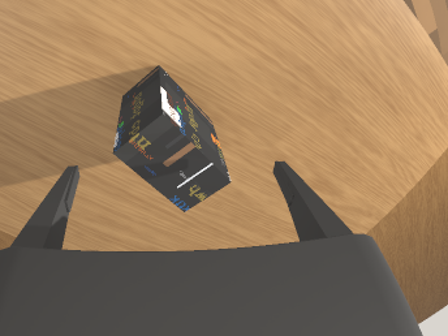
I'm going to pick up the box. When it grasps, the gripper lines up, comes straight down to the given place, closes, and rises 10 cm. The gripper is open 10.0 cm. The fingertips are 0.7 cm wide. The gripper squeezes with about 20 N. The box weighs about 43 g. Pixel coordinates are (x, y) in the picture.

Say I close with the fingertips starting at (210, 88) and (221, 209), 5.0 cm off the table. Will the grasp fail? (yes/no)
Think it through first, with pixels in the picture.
Way in: clear.
The fingers overlap it by 2.4 cm from their tips.
They meet a corner or a slope.
That's too steep for friction to hold.
Answer: yes
